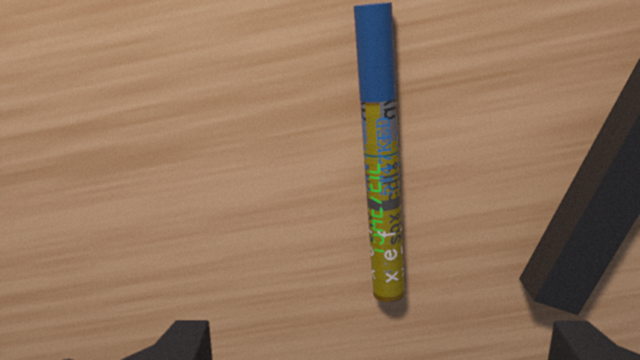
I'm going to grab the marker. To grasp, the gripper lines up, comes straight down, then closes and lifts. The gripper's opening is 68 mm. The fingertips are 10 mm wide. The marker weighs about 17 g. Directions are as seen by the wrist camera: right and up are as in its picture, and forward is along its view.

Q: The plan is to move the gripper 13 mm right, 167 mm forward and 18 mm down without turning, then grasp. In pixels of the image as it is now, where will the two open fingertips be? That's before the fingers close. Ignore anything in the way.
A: (303, 277) and (435, 277)

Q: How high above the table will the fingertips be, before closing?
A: 2 mm

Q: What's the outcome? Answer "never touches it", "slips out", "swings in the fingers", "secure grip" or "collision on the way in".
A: secure grip
